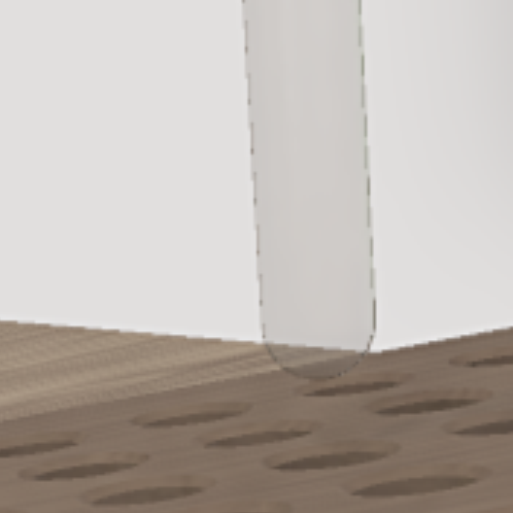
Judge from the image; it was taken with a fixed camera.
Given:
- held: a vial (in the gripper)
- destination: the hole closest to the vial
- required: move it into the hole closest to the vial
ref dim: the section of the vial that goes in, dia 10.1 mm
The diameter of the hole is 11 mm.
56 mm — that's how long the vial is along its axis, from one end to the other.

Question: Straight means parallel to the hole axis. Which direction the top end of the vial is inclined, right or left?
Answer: It is inclined to the right.
